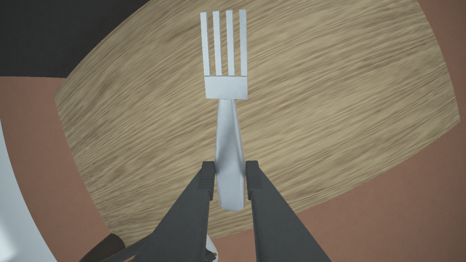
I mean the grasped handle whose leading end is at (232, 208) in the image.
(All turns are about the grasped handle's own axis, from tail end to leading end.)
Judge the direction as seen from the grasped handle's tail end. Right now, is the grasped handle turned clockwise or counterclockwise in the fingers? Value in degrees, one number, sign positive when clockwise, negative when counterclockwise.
12
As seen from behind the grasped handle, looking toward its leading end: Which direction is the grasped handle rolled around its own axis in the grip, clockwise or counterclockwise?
Clockwise
